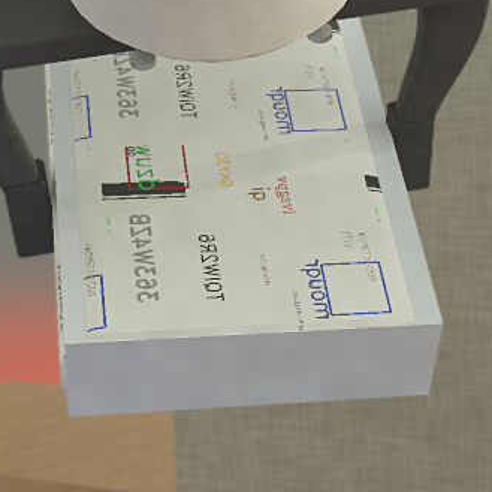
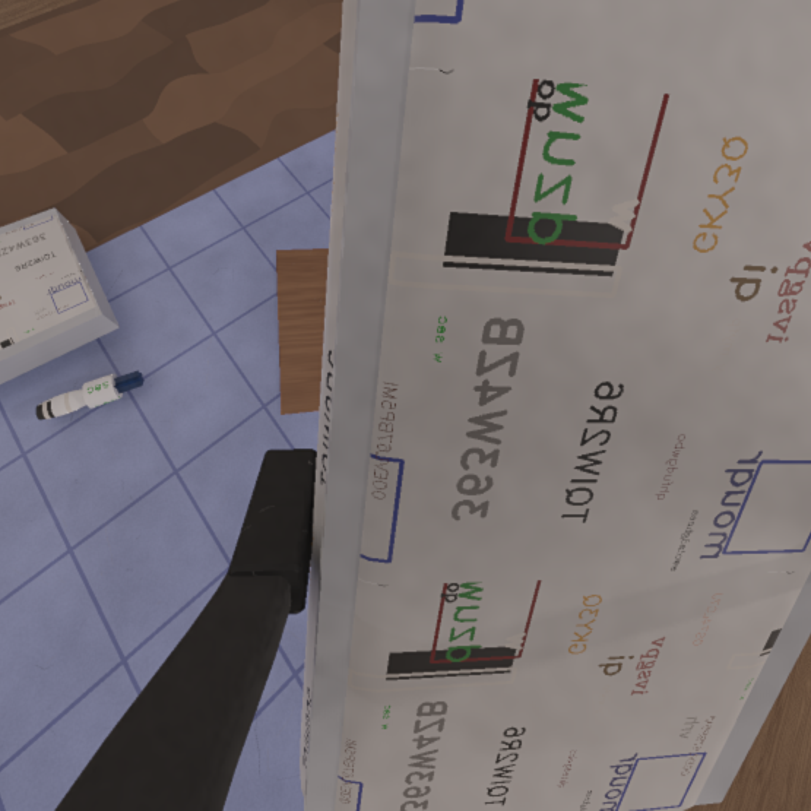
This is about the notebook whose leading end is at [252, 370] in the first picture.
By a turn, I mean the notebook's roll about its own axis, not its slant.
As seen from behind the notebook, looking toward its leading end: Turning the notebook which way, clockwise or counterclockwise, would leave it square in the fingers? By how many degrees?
Clockwise, 5°
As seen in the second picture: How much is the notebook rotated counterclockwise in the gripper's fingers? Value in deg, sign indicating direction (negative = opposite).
5
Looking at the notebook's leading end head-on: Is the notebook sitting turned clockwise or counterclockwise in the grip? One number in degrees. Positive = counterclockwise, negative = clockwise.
-5
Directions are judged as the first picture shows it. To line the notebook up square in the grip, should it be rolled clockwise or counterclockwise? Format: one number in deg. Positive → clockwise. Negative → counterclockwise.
-5
